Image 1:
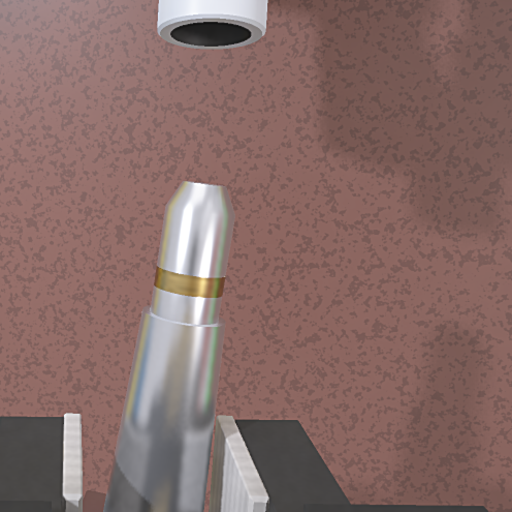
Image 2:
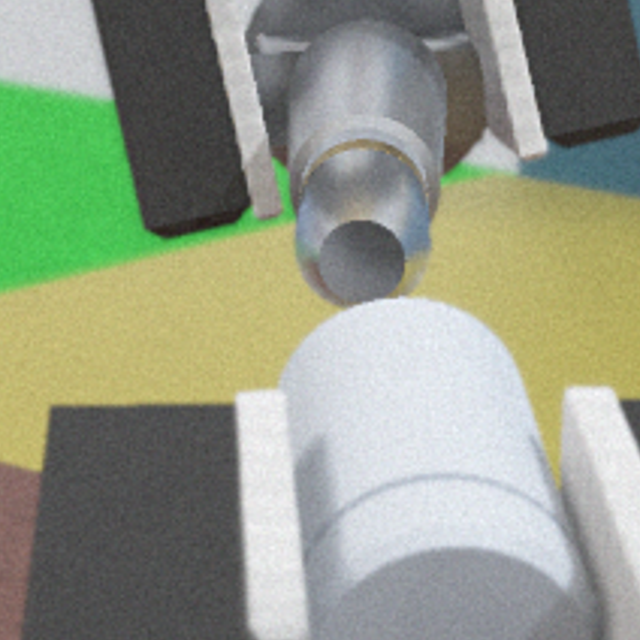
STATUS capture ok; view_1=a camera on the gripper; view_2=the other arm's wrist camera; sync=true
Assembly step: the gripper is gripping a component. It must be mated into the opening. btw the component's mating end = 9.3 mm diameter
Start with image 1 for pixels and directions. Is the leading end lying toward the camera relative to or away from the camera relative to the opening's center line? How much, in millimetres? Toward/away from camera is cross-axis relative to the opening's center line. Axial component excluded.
0 mm
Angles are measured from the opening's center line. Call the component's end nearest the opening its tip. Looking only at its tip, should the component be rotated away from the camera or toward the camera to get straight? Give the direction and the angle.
Away from the camera, 7.2°
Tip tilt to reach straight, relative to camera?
7.2° away from the camera.
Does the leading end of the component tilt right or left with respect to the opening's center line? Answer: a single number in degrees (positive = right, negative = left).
5.4
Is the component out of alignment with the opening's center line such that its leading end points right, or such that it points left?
right
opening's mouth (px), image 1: [210, 34]
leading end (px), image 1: [204, 183]
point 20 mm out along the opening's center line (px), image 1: [201, 186]
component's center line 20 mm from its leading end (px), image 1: [181, 330]
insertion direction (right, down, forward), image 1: [0.06, -1.00, -0.01]
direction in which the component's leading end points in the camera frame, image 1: [0.13, -0.98, -0.15]
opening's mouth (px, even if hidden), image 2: [398, 408]
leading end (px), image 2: [361, 261]
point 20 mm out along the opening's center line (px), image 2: [366, 259]
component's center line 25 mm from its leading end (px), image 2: [365, 163]
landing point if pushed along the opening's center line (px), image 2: [391, 407]
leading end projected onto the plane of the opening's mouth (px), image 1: [213, 34]
